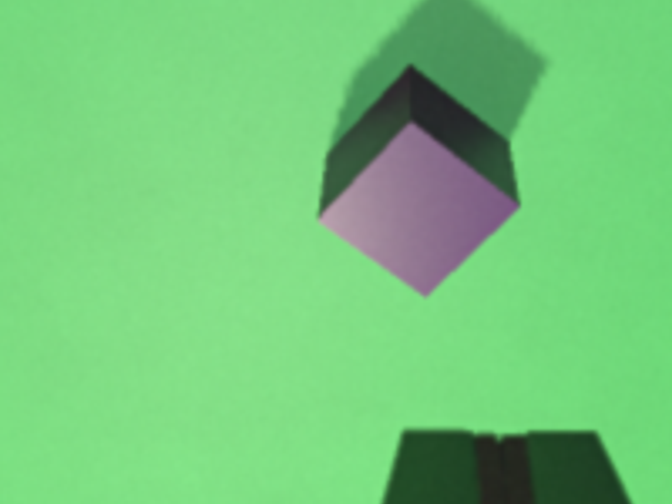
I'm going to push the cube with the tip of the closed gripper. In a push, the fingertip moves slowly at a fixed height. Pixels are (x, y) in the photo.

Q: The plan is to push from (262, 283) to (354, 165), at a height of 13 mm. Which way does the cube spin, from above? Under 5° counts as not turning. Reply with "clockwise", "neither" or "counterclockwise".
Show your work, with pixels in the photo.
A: In the photo, it goes mostly up.
The center of mass is at (417, 179). Projected to the push's height, it's at (417, 172).
The push's line passes left of the center of mass.
Pushing up, left of the center of mass, turns it clockwise.
Answer: clockwise
